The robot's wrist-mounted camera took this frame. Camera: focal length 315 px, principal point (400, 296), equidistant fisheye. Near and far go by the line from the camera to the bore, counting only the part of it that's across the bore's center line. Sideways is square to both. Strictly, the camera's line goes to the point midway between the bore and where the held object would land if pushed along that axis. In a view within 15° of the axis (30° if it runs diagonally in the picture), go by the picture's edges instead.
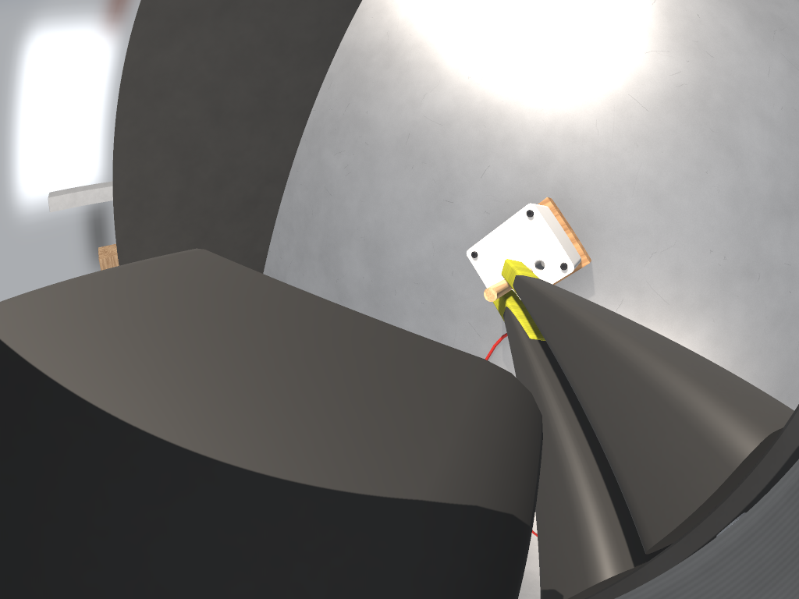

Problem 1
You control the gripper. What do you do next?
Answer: It's lined up and straight, so slide it straight in.

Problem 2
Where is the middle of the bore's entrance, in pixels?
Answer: (539, 265)

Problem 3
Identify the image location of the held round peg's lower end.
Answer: (528, 272)

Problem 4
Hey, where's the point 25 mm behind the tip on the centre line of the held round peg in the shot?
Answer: (513, 281)

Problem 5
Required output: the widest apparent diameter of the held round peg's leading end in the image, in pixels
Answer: 11

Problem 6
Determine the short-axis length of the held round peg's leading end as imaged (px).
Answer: 10

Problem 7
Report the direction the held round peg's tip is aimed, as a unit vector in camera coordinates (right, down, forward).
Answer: [0.62, -0.22, 0.75]

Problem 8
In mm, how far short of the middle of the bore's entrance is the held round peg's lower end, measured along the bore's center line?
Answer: 27.2 mm

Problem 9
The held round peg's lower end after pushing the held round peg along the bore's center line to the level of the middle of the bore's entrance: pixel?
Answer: (539, 265)
